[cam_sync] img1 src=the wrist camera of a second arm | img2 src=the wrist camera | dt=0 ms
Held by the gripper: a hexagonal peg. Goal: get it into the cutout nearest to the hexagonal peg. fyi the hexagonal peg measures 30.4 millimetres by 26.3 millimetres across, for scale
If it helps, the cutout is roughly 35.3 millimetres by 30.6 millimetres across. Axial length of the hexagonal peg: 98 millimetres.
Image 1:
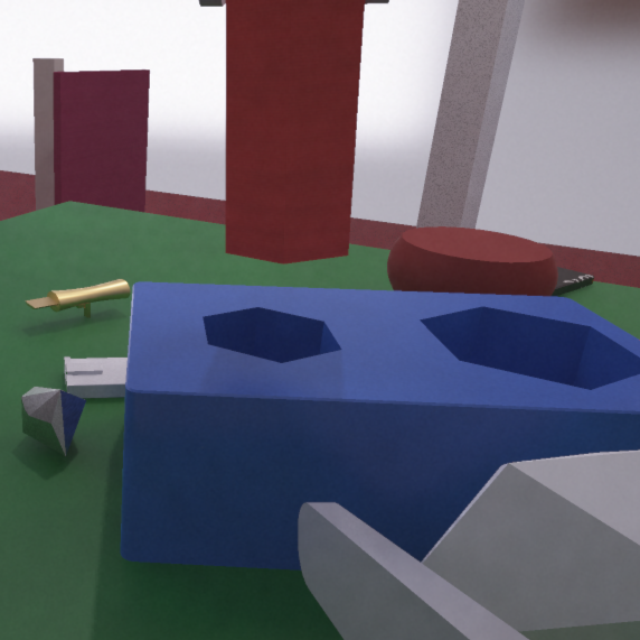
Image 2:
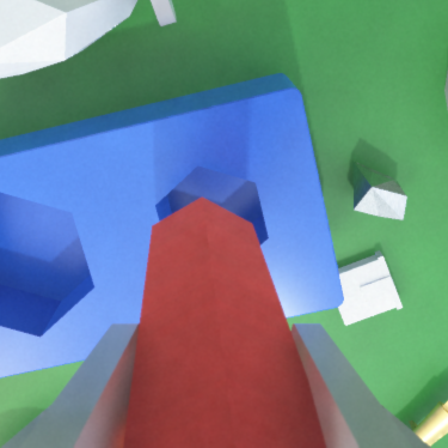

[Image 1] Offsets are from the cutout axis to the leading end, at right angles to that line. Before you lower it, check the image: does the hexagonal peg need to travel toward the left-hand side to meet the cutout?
Yes
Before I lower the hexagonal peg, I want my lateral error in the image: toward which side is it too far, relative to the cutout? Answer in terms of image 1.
The right.
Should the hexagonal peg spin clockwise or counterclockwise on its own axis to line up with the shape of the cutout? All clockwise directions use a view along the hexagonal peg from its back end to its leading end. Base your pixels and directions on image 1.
counterclockwise
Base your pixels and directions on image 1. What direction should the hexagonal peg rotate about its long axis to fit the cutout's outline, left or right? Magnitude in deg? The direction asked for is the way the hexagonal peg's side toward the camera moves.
right, 13°
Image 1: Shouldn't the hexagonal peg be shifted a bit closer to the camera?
Yes
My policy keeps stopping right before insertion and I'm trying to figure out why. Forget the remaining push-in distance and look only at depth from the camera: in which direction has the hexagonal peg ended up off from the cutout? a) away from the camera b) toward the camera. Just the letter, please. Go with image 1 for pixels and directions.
a
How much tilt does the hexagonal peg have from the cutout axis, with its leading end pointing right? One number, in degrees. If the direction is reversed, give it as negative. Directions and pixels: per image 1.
5
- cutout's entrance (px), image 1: [268, 332]
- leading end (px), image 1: [287, 245]
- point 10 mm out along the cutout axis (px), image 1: [273, 293]
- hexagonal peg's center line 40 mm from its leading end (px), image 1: [293, 59]
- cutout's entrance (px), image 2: [212, 221]
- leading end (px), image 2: [202, 252]
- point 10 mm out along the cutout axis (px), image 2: [211, 233]
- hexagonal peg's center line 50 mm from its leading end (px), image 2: [212, 349]
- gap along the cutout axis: 21.6 mm
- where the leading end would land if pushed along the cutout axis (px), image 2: [205, 224]
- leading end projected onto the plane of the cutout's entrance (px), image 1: [277, 331]
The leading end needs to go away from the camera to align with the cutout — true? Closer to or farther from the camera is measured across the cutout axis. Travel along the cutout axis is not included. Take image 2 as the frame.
no
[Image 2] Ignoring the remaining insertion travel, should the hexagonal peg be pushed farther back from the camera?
No.
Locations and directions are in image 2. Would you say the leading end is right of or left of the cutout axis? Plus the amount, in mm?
left, 1.8 mm
